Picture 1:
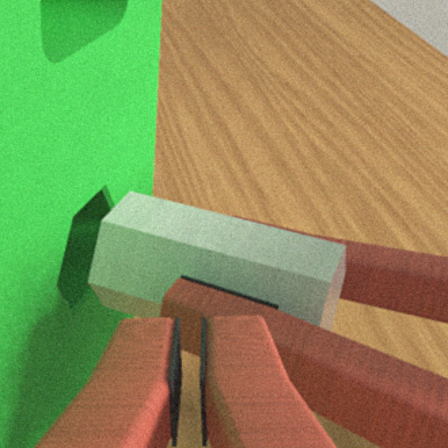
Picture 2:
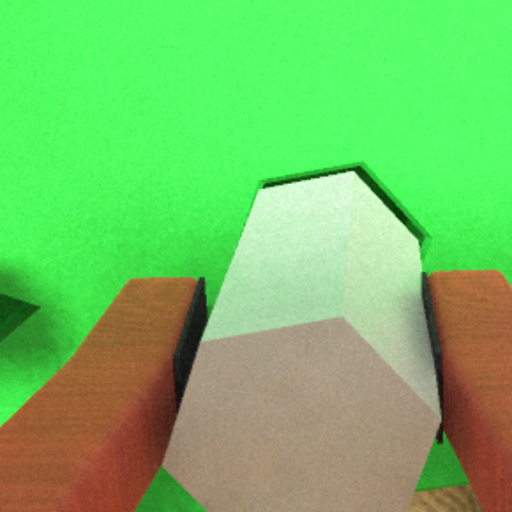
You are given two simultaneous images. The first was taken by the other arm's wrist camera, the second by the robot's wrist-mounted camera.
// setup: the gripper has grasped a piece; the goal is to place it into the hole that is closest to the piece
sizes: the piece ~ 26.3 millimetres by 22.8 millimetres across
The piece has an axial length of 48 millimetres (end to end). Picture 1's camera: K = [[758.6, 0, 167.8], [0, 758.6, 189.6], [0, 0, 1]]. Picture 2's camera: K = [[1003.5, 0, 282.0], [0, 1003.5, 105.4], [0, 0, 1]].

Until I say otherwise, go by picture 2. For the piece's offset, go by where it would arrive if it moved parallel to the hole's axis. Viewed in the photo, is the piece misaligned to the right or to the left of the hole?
Left
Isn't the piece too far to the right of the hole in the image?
No
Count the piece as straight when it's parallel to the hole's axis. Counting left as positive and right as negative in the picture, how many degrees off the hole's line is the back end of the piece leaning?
2°
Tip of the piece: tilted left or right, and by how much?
Right by 2°
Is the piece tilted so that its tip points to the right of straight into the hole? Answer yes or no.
yes
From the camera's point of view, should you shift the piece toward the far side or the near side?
The far side
